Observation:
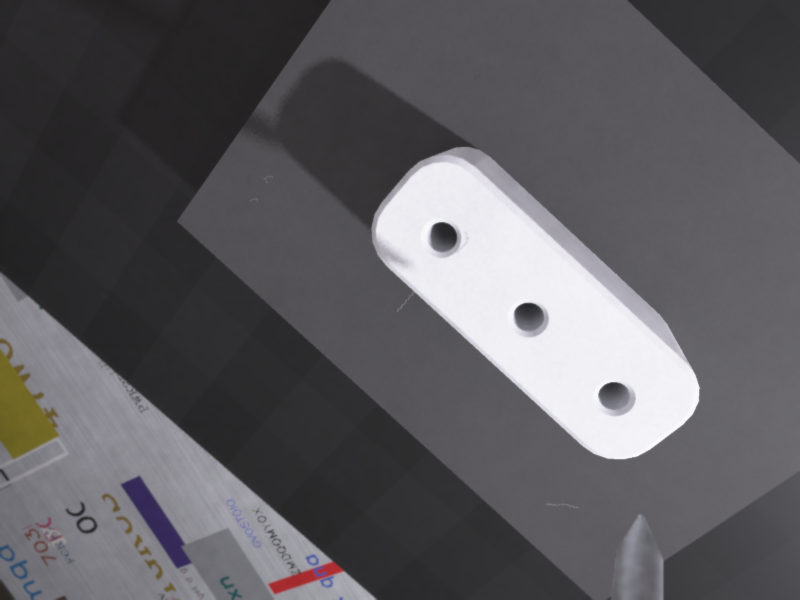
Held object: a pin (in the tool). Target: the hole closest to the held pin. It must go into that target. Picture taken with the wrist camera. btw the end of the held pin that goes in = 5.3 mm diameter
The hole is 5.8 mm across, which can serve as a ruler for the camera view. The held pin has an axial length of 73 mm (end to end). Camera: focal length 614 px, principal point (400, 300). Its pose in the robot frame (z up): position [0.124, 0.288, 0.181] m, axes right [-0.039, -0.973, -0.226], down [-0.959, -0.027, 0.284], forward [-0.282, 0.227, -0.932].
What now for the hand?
Tilt the pin's tail end 9 degrees right, pivoting on its leading end. Then slide it straight in.
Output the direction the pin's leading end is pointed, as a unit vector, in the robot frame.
[0.05, -0.16, -0.99]
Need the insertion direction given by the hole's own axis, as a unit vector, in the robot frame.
[0.00, 0.00, -1.00]
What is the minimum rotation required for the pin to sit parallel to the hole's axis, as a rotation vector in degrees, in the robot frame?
[9, 3, 0]
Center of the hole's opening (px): (614, 398)
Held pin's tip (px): (641, 517)
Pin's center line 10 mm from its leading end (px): (638, 570)
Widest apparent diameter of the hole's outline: 32 px
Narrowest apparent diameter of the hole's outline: 28 px
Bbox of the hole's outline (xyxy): [598, 383, 630, 411]
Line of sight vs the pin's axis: 37 degrees
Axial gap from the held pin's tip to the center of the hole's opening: 36.2 mm
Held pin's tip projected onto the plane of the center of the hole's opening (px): (614, 398)
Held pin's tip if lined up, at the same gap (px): (641, 516)
